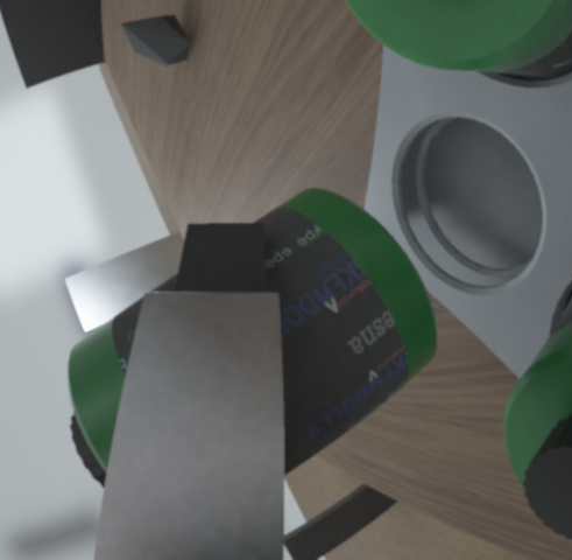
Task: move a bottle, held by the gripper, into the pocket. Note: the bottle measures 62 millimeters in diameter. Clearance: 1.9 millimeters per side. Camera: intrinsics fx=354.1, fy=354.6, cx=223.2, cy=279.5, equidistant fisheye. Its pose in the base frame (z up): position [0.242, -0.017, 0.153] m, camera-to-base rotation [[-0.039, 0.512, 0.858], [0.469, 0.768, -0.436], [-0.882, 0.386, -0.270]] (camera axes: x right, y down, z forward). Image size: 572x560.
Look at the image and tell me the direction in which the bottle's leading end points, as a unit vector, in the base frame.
[-0.26, -0.07, -0.96]

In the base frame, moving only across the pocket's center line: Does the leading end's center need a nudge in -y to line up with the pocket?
yes

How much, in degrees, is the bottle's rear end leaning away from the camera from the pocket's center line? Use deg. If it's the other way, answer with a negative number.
13

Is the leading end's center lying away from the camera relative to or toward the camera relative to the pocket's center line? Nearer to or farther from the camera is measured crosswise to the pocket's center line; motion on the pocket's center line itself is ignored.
away

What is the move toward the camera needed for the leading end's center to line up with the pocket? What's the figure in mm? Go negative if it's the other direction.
6.0

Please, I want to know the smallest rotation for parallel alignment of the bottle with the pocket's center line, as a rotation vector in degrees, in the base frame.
[4, -15, 0]

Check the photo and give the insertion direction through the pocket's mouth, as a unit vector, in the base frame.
[0.00, 0.00, -1.00]

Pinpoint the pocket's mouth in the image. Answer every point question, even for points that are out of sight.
[460, 207]

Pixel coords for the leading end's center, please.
[363, 278]

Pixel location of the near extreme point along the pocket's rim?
[526, 166]

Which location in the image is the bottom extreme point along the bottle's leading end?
[414, 357]

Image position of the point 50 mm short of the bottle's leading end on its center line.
[221, 380]

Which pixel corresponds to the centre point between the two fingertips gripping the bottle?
[232, 324]

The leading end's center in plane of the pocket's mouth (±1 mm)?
no

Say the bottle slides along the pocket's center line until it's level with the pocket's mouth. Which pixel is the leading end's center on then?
[456, 224]

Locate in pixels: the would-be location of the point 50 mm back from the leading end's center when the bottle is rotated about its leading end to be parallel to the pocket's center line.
[209, 358]
